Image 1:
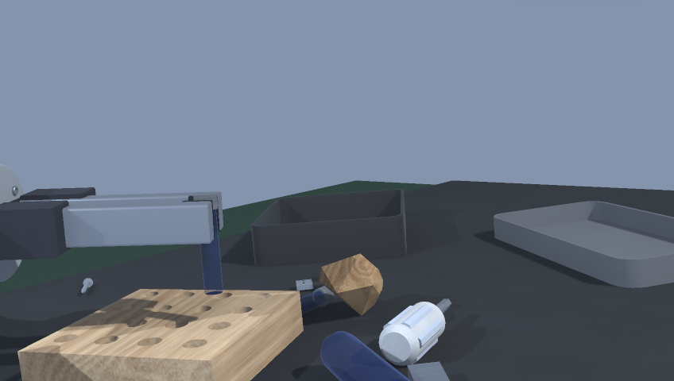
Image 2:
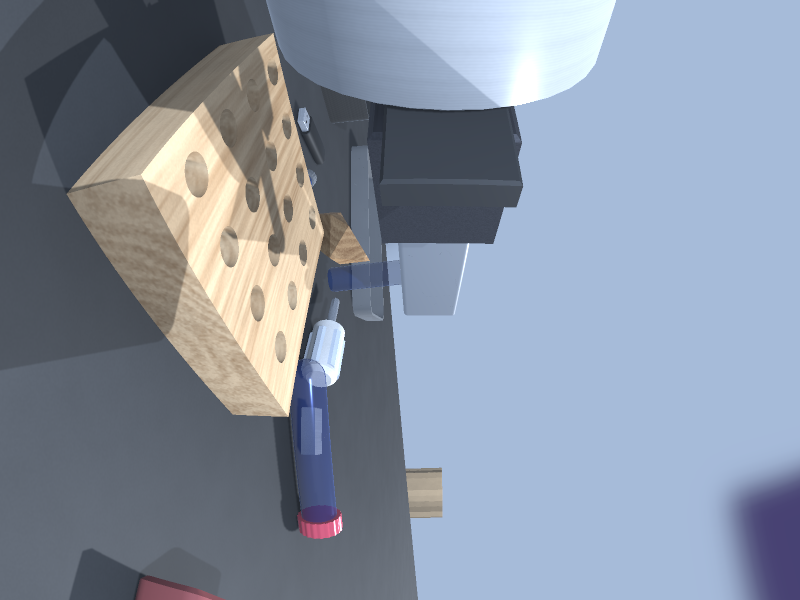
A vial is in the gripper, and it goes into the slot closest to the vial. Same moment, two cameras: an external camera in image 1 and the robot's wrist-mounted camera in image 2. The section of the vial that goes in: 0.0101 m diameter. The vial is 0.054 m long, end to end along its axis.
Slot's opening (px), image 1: [219, 325]
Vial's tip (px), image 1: [214, 293]
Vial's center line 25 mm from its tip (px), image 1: [209, 247]
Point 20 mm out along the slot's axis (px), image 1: [215, 289]
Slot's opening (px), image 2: [292, 295]
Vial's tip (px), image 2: [330, 280]
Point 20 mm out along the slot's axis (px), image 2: [338, 293]
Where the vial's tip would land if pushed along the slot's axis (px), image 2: [292, 282]
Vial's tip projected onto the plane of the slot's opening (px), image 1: [217, 322]

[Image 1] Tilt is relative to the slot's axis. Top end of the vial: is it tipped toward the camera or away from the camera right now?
away

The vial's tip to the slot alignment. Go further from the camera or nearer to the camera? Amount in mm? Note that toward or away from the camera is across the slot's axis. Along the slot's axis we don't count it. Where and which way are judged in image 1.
Nearer, 6 mm
